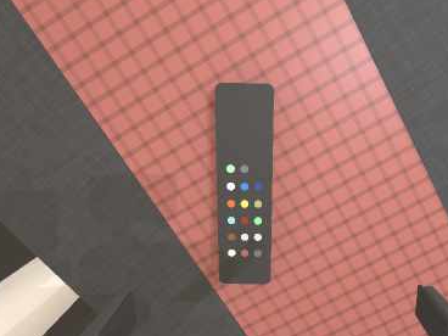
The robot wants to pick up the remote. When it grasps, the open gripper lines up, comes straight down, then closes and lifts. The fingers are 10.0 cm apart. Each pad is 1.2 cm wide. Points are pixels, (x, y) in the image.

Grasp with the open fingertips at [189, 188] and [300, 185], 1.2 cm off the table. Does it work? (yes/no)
yes
